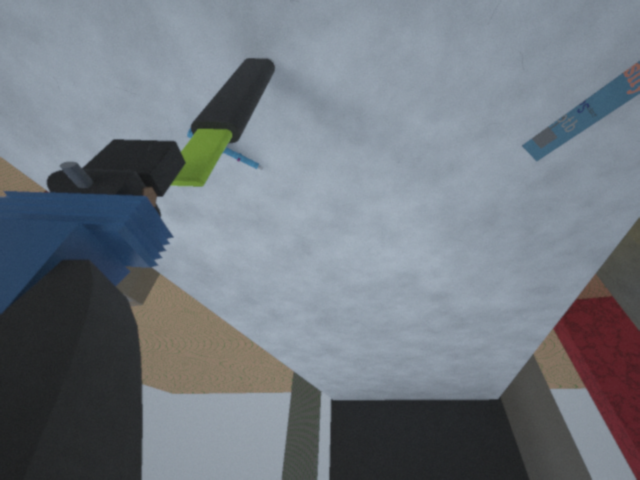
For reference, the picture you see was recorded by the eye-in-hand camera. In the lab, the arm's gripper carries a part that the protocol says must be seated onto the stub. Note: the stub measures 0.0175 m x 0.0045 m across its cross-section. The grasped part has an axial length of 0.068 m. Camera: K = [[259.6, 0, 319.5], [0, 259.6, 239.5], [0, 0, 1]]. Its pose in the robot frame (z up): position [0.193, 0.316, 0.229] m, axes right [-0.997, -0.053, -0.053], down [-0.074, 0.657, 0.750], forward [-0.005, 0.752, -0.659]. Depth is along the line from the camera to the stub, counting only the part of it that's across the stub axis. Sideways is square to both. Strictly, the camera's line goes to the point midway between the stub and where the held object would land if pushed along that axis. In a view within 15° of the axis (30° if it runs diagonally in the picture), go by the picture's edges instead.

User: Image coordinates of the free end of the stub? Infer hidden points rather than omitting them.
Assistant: (181, 183)

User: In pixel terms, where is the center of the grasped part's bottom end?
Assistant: (150, 151)

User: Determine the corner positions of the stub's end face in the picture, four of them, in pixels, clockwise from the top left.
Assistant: (161, 180), (199, 181), (201, 186), (163, 185)

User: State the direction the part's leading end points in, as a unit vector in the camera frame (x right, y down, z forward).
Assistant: [0.06, -0.77, 0.64]

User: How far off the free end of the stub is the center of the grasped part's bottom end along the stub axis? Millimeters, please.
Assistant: 1.1 mm

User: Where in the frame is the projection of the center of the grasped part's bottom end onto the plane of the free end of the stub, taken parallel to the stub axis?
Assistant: (152, 149)

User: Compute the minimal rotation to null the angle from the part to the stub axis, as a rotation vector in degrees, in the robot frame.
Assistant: [2, 0, 0]

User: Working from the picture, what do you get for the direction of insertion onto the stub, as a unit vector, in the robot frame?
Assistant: [0.00, 0.00, -1.00]

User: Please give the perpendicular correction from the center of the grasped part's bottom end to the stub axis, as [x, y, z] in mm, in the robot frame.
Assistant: [-5.2, 14.0, 0.0]

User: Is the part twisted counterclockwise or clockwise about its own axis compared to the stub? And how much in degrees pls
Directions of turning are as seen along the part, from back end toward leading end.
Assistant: 0°

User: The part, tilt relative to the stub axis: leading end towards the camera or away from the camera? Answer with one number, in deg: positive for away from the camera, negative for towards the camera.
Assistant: -1

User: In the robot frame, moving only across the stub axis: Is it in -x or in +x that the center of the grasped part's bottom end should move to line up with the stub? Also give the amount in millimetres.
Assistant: 5.2 mm -x

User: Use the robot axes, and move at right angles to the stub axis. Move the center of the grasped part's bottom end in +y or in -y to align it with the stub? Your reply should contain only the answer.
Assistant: +y

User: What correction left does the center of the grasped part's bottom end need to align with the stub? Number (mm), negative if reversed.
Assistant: -13.6

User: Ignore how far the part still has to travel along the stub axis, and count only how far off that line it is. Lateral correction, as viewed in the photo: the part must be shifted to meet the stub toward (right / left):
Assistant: Right

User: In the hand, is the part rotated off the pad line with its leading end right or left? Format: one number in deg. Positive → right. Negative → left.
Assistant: 3

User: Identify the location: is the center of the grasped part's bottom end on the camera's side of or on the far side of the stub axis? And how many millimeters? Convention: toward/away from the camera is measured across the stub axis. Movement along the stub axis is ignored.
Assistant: 6.2 mm to the camera's side

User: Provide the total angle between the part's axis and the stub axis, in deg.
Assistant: 2
